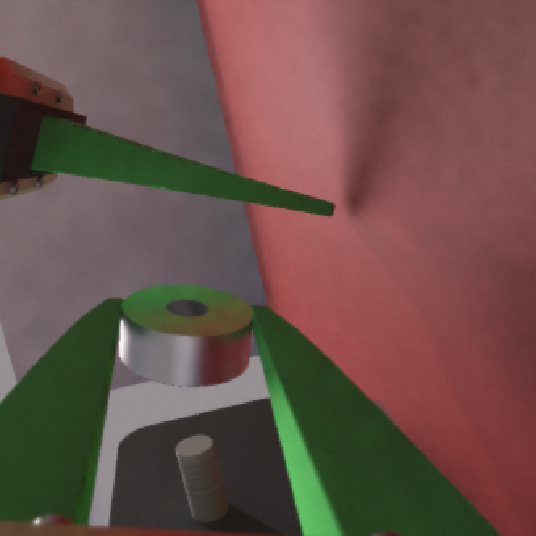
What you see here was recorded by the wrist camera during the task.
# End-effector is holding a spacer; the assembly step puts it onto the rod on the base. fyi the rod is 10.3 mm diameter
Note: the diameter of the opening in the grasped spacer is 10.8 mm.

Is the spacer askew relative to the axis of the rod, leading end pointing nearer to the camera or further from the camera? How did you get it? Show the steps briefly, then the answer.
Leading end at x=184, y=355
10 mm back along its center line: x=186, y=318
If it were straight, that would be at x=175, y=317
The difference has a component of 1.4 px nearer to the camera
At about 1.24 px/mm, that's 1.4 / 1.24 = 1.1 mm
Its tail end leans asin(1.1 / 10) = 6° that way, so its leading end points further from the camera
Answer: Further

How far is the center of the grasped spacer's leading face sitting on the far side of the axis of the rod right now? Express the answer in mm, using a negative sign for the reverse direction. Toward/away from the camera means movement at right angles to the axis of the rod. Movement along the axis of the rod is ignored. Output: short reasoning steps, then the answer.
Leading end at x=184, y=355, rod at x=193, y=445
Gap along the axis ≈ 28.8 mm
Pushed straight on, it lands at x=210, y=460
Its miss has a component of 18.6 px nearer to the camera
Scale that way ≈ 1.94 px/mm
Offset = 18.6 / 1.94 = 9.6 mm
Answer: -9.6

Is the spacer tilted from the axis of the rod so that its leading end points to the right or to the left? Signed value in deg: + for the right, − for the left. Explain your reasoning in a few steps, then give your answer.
Leading end at x=184, y=355
10 mm back along its center line: x=186, y=318
If it were straight, that would be at x=175, y=317
The difference has a component of 11.2 px to the right
At about 4.01 px/mm, that's 11.2 / 4.01 = 2.8 mm
Its tail end leans asin(2.8 / 10) = 16° that way, so its leading end points to the left
Answer: -16

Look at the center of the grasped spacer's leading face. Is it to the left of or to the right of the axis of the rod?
Right
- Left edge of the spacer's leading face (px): x=120, y=354
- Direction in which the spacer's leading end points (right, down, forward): [-0.05, 0.98, 0.21]
